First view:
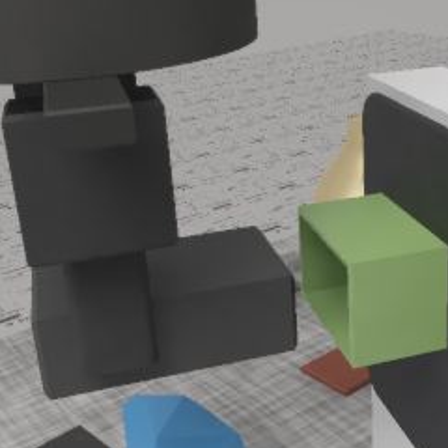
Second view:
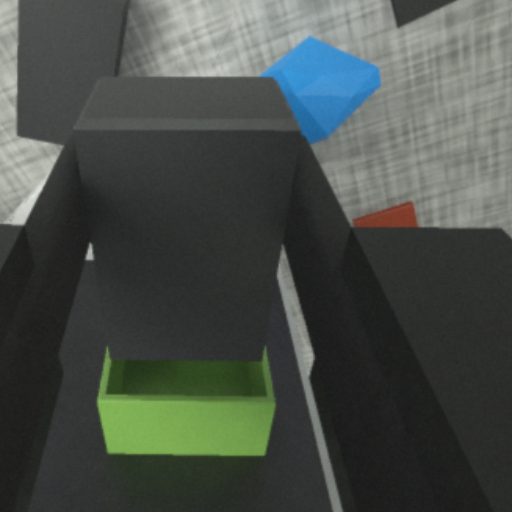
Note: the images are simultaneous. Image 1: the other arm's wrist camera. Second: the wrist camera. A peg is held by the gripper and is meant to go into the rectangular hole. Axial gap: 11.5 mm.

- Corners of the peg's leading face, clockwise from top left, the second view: [126, 296], [246, 297], [255, 359], [116, 357]
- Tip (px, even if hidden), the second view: [185, 325]
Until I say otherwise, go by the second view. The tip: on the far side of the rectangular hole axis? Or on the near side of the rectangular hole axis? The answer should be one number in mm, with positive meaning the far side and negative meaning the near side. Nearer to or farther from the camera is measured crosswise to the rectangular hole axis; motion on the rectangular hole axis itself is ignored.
-2
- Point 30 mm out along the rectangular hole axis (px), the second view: [186, 262]
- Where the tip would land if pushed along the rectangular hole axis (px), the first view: [322, 275]
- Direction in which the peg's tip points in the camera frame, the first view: [0.95, -0.14, 0.28]
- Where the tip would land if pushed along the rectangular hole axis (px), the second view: [185, 355]
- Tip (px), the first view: [278, 283]
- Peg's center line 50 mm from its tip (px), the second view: [186, 133]
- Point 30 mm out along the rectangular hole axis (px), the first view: [205, 303]
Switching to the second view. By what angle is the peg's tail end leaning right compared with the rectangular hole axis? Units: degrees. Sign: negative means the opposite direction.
0
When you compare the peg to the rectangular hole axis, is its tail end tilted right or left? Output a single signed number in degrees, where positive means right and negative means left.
0
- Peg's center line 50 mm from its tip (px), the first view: [68, 321]
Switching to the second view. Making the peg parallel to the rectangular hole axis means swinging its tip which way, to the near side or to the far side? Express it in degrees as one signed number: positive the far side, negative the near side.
0
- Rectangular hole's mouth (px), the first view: [322, 282]
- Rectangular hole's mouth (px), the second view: [186, 348]
